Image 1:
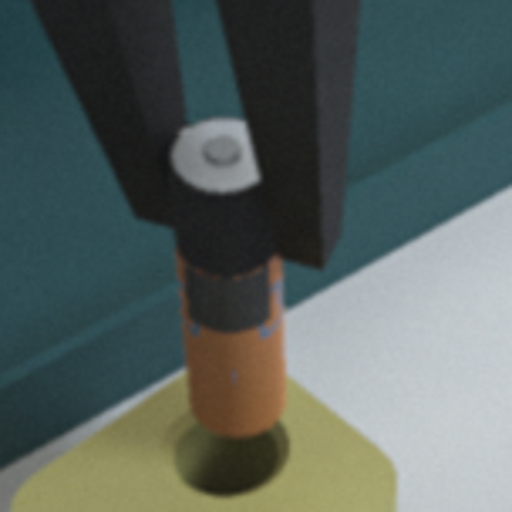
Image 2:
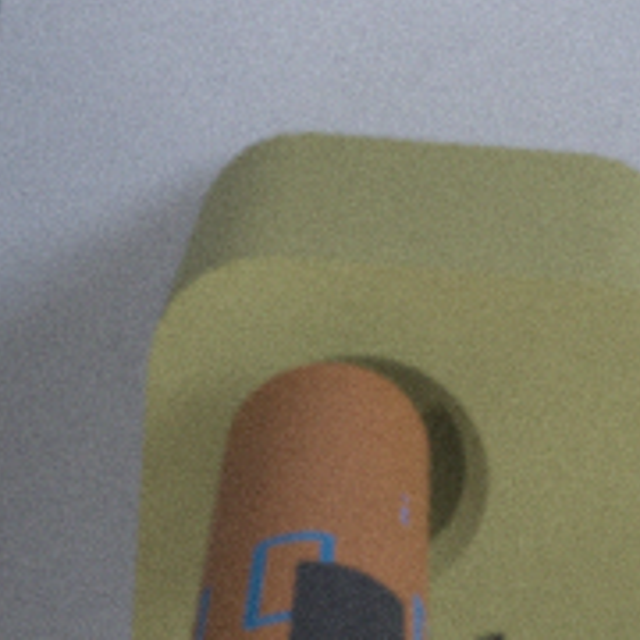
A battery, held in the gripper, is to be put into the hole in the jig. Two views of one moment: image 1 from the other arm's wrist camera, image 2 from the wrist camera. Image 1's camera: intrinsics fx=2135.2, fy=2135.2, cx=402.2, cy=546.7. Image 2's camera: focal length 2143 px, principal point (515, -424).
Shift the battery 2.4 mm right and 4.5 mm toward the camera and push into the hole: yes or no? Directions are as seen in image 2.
No. That move goes the wrong way. Tilt the battery's back end 2.8° left, pivoting on its tip. Move the battery 2.4 mm right and 4.5 mm away from the camera. Then push it straight in.
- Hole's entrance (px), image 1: (225, 448)
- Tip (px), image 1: (238, 400)
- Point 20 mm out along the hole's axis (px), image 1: (216, 356)
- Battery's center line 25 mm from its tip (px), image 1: (231, 286)
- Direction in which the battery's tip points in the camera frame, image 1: [-0.02, 0.57, 0.82]
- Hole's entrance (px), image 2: (357, 479)
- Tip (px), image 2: (326, 455)
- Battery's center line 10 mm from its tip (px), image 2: (319, 538)
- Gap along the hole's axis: 5.3 mm
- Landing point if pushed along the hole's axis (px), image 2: (333, 416)
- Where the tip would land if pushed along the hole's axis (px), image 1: (240, 424)

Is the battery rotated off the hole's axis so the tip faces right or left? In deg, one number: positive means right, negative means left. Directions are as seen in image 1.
-0.8

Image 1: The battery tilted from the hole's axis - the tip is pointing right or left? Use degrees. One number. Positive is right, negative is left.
-0.8
